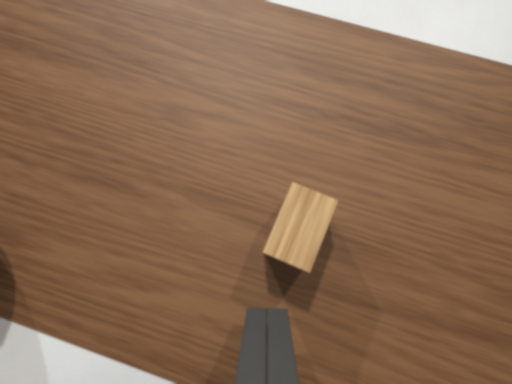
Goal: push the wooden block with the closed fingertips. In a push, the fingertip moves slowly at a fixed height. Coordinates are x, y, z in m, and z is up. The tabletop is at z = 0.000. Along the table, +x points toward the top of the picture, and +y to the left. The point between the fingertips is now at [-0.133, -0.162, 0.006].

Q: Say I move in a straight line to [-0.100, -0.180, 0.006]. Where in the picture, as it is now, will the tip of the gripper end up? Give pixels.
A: [305, 254]

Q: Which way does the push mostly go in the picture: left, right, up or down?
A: up

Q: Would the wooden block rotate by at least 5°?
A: Yes.

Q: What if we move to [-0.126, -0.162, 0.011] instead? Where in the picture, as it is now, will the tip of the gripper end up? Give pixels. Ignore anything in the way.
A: [266, 314]

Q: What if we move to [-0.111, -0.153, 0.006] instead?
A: [248, 277]
